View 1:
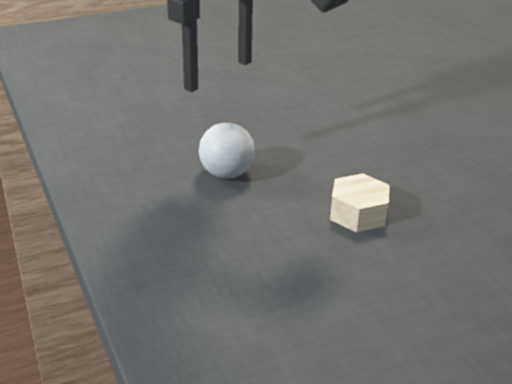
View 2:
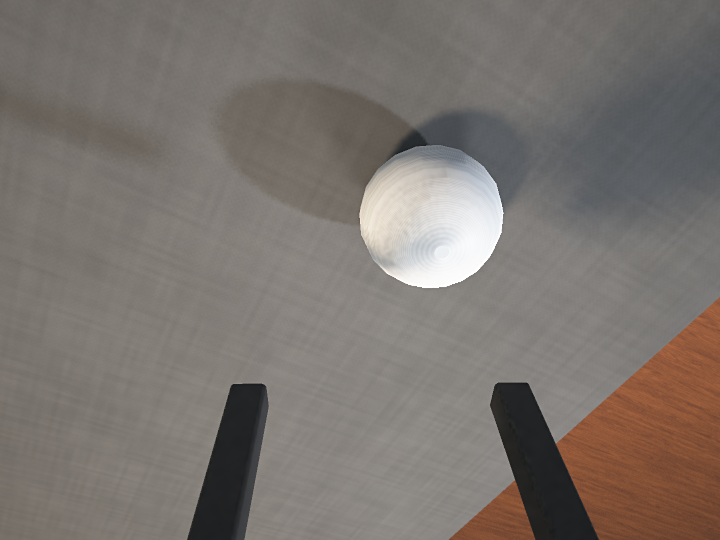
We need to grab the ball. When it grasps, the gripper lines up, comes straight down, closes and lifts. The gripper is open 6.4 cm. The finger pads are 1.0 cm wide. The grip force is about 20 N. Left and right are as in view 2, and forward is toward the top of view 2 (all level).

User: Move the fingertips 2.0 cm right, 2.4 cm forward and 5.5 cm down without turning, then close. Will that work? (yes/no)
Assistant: yes

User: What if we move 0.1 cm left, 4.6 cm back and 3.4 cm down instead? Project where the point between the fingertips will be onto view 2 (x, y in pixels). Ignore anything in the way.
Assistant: (371, 410)

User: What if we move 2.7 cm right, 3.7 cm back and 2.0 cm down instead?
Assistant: (449, 423)

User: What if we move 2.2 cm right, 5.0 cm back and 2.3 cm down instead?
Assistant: (430, 439)

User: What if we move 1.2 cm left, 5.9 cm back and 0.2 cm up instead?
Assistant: (342, 520)

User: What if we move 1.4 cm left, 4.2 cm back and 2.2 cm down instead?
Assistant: (337, 429)

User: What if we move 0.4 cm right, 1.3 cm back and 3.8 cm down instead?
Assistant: (385, 342)

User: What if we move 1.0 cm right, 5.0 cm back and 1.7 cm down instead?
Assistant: (401, 453)
